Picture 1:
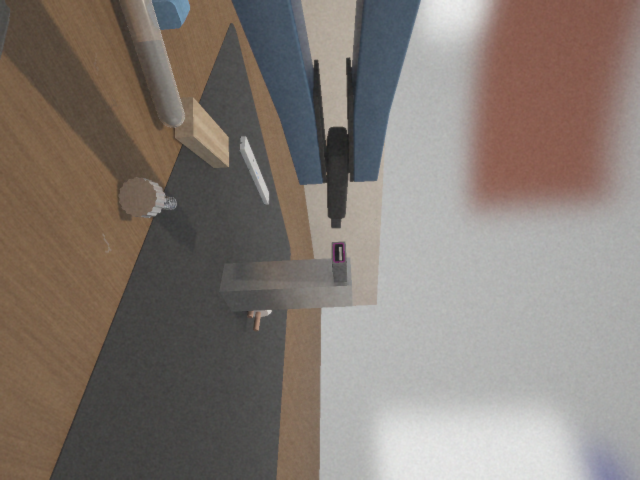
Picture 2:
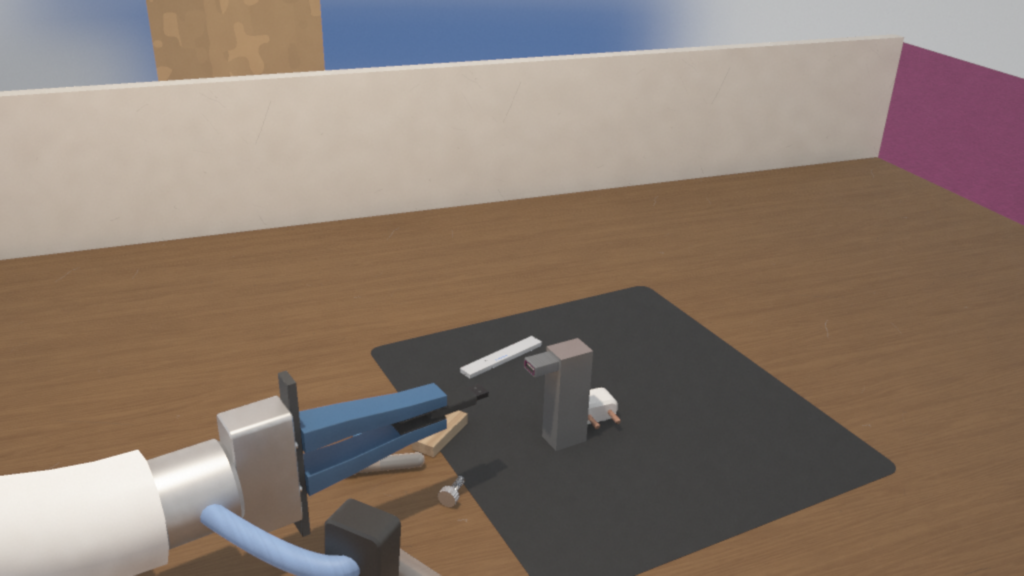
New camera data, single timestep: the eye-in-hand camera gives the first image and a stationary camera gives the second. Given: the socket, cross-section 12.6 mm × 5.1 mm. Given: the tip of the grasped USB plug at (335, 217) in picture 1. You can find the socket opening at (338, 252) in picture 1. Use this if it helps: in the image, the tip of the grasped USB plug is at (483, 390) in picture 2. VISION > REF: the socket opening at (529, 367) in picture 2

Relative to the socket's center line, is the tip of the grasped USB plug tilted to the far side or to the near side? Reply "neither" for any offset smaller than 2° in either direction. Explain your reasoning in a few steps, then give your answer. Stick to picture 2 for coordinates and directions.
If it were straight, the grasped USB plug would be seen about 67° from end-on
It's seen about 58° from end-on
Its tail end leans 67 - 58 = 9° to the near side, so its tip points to the far side
Final answer: Far side
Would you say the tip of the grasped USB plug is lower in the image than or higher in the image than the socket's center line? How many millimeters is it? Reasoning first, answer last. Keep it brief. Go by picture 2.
Tip at (483, 390), socket at (529, 367)
Gap along the axis ≈ 44.3 mm
Pushed straight in, it lands at (537, 375)
Its miss has a component of 9.3 px toward the bottom of the picture
Scale that way ≈ 1.35 px/mm
Offset = 9.3 / 1.35 = 6.9 mm
Final answer: Lower, 6.9 mm
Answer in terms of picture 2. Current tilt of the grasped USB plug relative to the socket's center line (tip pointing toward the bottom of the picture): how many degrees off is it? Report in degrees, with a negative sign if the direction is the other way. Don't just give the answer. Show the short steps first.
Tip at (483, 390)
30 mm back along its center line: (449, 402)
If it were straight, that would be at (445, 400)
The difference has a component of 2.3 px toward the bottom of the picture
At about 1.44 px/mm, that's 2.3 / 1.44 = 1.6 mm
Its tail end leans asin(1.6 / 30) = 3° that way, so its tip points toward the top of the picture
Final answer: -3
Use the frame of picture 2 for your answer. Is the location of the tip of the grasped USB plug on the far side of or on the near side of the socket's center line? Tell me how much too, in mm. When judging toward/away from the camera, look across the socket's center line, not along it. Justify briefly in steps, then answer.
Picture 2: tip at (483, 390), socket at (529, 367)
Picture 1: tip at (335, 217), socket at (338, 252)
Let g be the gap along the axis, d the offset away from picture 2's camera, and s the offset downward in picture 2
s ≈ 6.9 mm
In picture 2 it looks 35.9 mm out along the axis: 0.9 g + 0.43 d = 35.9
In picture 1 it looks -0.2 mm across the axis (right is positive): -0.58 d - 0.82 s = -0.2
Solving: g = 44.4 mm, d = -9.4 mm
Final answer: Near side, 9.4 mm
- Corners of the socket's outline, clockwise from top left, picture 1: (334, 244), (342, 243), (343, 261), (334, 261)
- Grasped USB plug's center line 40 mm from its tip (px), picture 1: (337, 160)
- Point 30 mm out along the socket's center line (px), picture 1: (336, 219)
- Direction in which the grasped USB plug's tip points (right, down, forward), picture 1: [0.01, 0.45, 0.89]
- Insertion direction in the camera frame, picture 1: [0.07, 0.59, 0.80]
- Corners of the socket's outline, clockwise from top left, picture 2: (525, 360), (533, 368), (533, 374), (525, 366)
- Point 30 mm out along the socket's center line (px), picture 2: (494, 377)
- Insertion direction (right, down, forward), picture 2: [0.88, -0.20, 0.44]
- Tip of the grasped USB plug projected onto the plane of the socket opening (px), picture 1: (339, 268)
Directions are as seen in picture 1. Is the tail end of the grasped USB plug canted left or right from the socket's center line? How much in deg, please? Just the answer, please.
Right, 3°
